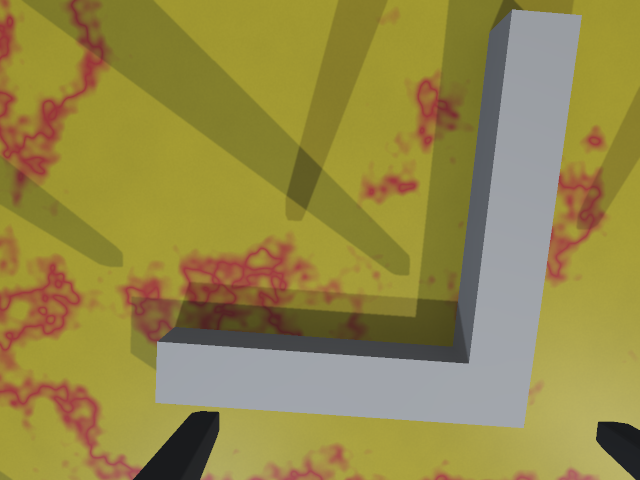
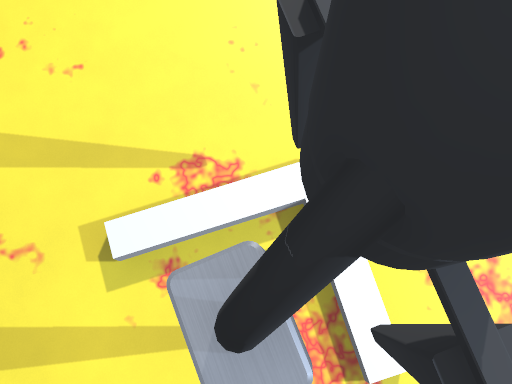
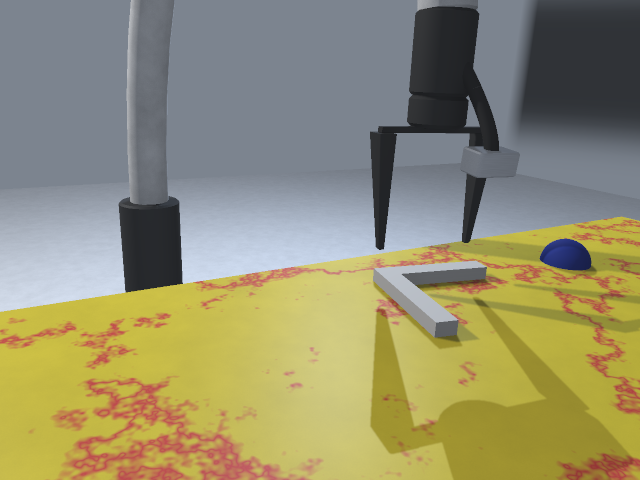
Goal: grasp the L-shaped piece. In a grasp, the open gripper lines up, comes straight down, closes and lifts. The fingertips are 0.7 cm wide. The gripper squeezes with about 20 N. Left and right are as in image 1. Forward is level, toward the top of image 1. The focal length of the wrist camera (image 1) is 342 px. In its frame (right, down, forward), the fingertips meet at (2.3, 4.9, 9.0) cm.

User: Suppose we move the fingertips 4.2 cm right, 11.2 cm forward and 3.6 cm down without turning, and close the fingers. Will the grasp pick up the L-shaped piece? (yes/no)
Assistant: yes
